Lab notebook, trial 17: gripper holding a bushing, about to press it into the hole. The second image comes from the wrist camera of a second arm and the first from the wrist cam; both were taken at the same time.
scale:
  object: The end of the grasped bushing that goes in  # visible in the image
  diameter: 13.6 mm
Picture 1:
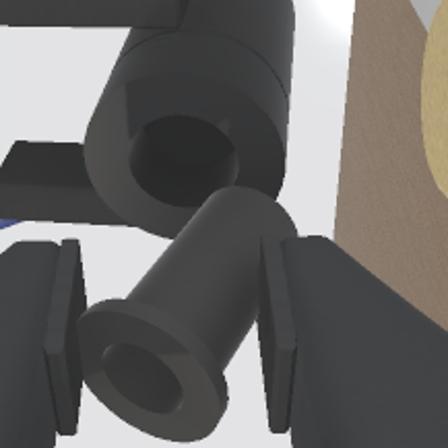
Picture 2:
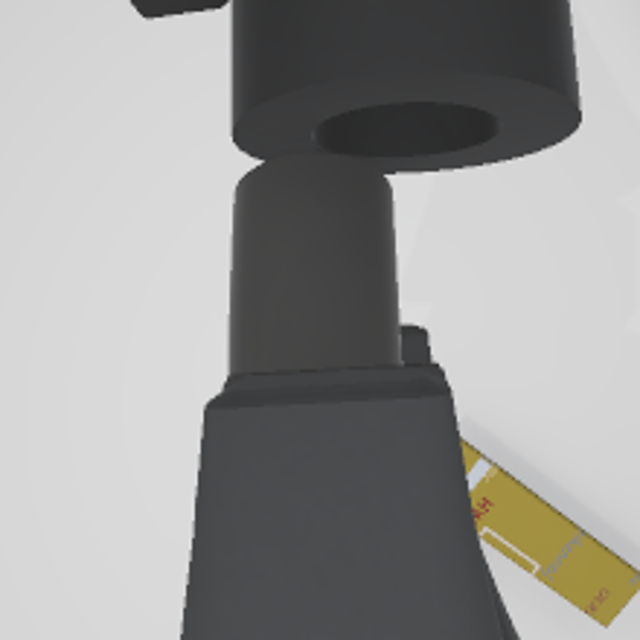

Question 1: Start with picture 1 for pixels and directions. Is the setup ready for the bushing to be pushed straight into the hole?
Not yet. Swing the bushing's rear end 19.7 degrees to the right and 2.7 degrees nearer to the camera, pivoting on its tip. Shift the bushing 10 mm to the left and 7 mm nearer to the camera. Then slide it straight in.

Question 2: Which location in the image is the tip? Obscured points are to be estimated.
(249, 230)

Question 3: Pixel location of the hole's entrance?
(182, 163)

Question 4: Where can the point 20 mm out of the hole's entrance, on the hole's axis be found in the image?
(157, 266)

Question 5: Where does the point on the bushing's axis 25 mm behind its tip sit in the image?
(155, 360)

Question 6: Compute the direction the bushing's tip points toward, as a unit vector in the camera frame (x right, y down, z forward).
[0.48, -0.54, 0.69]

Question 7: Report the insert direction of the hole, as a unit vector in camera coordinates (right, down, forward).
[0.16, -0.60, 0.79]

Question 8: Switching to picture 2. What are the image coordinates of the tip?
(313, 198)

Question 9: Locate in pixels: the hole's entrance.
(406, 132)

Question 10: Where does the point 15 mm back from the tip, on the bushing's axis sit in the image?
(315, 361)

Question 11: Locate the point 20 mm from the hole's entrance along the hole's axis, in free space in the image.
(421, 398)

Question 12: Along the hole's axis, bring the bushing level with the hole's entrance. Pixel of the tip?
(312, 167)

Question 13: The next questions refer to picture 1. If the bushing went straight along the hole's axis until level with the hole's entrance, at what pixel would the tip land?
(251, 217)

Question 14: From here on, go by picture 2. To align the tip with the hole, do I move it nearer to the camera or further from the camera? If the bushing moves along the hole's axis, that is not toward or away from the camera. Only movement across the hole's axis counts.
nearer

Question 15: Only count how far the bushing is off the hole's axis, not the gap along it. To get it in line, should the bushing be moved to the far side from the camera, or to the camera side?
To the camera side, 9 mm.
